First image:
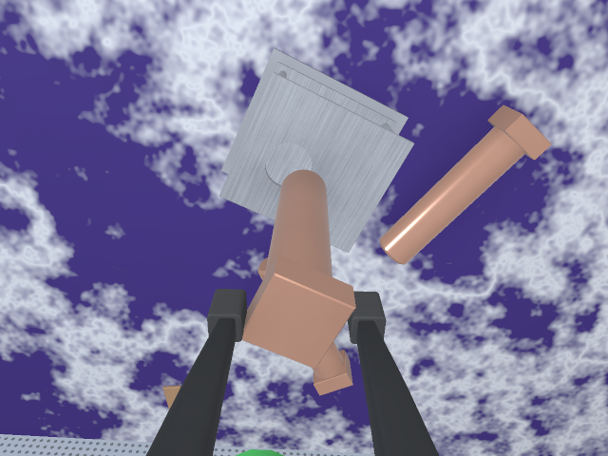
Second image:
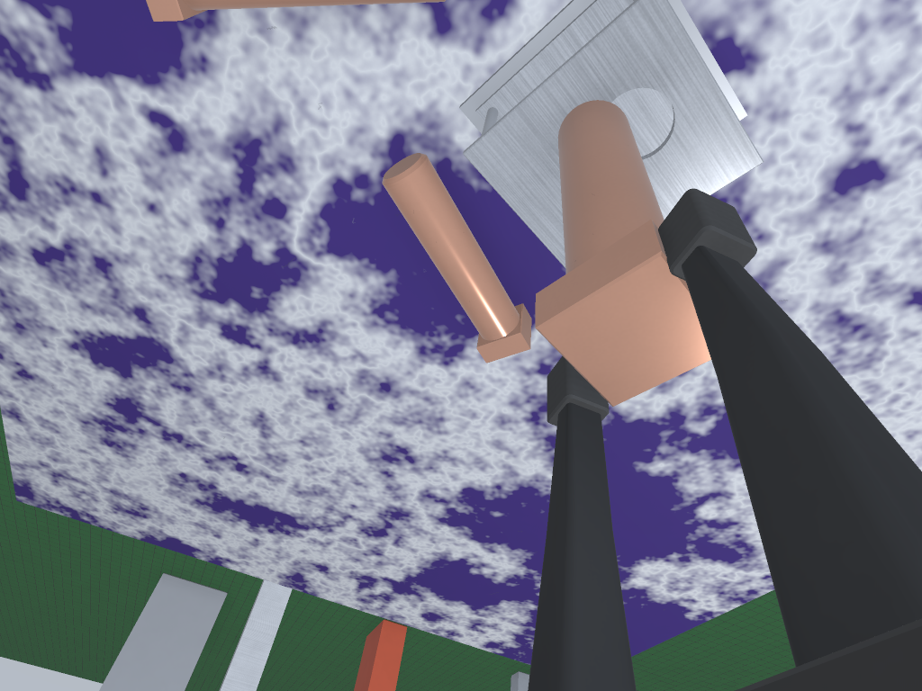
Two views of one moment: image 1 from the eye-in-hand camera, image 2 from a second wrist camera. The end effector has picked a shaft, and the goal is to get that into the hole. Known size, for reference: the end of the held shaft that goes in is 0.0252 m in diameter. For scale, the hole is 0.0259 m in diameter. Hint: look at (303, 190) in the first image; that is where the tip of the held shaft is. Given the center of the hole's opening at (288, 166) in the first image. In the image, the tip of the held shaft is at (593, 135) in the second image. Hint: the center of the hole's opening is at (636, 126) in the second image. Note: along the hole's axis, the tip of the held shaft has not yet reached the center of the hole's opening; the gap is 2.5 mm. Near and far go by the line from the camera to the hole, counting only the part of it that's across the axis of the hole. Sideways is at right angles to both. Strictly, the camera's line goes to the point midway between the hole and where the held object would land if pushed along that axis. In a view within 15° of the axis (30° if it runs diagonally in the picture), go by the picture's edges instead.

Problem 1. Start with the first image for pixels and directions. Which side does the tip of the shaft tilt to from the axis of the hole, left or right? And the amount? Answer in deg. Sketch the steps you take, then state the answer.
Tip at (303, 190)
50 mm back along its center line: (301, 230)
If it were straight, that would be at (303, 230)
The difference has a component of 2.4 px left
At about 2.21 px/mm, that's 2.4 / 2.21 = 1.1 mm
Its back end leans asin(1.1 / 50) = 1° that way, so its tip points right
Final answer: 1 degree right
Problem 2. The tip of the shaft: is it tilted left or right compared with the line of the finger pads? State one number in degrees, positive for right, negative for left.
1
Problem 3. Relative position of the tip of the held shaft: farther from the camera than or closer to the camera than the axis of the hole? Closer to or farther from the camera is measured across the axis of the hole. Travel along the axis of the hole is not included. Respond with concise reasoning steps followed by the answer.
The first image: tip at (303, 190), hole at (288, 166)
The second image: tip at (593, 135), hole at (636, 126)
Let g be the gap along the axis, d the offset away from the first image's camera, and s the offset to the right in the first image
s ≈ 8.8 mm
In the first image it looks 12.4 mm out along the axis: 0.31 g + 0.95 d - 0.05 s = 12.4
In the second image it looks -3.5 mm out along the axis: 0.36 g - 0.74 d + 0.57 s = -3.5
Solving: g = 2.5 mm, d = 12.7 mm
Final answer: farther
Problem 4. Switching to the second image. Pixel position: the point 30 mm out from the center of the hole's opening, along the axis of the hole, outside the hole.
(648, 159)
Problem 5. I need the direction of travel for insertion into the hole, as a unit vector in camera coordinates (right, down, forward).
[0.12, -0.66, 0.75]
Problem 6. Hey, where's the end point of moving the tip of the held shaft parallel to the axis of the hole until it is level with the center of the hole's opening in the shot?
(592, 132)
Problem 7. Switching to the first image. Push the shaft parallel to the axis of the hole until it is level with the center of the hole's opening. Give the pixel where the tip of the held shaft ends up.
(303, 188)
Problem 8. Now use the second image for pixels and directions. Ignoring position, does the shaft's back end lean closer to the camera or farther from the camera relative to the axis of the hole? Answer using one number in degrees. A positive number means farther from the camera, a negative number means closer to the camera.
-1
